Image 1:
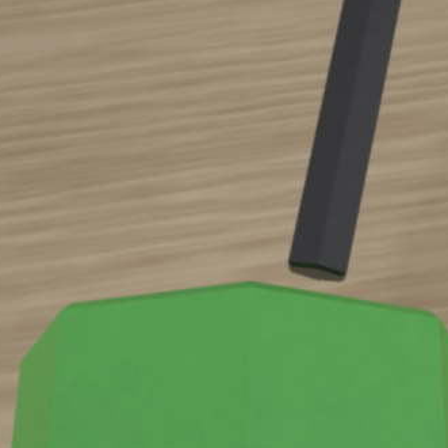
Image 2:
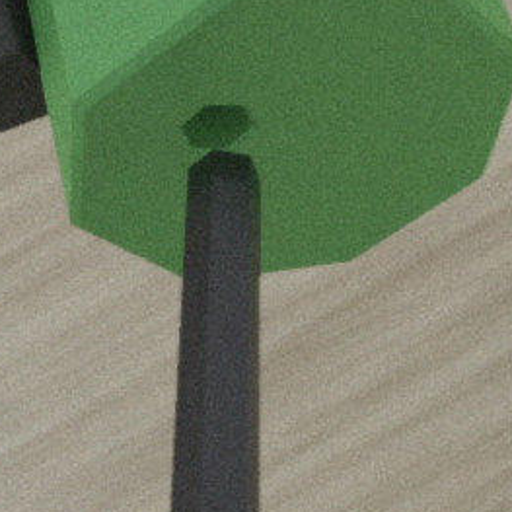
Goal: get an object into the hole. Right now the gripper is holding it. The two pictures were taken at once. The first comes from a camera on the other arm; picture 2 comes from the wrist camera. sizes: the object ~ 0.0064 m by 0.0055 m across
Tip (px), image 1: [315, 274]
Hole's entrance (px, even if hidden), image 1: [313, 339]
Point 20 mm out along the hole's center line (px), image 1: [312, 148]
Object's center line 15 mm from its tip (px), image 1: [346, 125]
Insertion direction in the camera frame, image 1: [-0.02, 0.93, -0.38]
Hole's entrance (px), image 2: [217, 130]
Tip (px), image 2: [224, 171]
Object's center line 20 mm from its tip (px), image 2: [219, 358]
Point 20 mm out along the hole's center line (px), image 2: [271, 317]
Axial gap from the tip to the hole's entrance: 5.8 mm
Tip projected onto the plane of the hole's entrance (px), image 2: [210, 120]
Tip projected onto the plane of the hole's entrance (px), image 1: [316, 333]
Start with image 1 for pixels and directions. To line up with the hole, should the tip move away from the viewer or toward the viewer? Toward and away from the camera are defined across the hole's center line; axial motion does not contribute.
Away
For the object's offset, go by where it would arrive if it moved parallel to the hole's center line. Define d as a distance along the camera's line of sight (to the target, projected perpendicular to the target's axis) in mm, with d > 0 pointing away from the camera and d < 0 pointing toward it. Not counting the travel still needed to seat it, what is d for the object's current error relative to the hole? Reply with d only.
-1.7
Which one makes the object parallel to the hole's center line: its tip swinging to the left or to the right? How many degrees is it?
12° right
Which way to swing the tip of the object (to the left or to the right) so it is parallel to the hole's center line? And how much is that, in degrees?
12° right
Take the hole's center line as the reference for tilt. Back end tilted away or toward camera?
toward
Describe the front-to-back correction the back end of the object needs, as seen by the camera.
Leaning away from the camera
